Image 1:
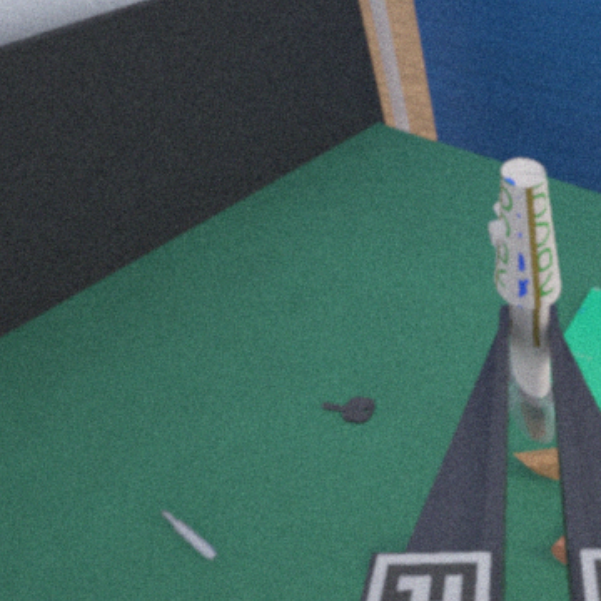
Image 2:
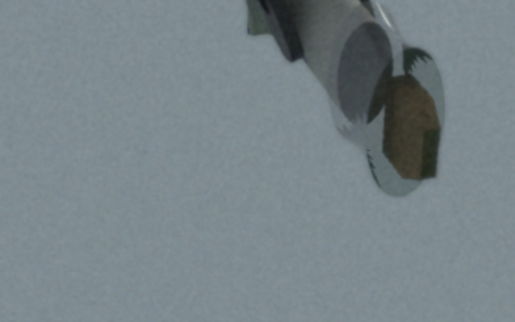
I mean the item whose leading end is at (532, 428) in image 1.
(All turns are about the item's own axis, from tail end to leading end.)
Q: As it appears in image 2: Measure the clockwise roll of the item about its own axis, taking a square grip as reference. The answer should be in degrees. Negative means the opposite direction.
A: 19
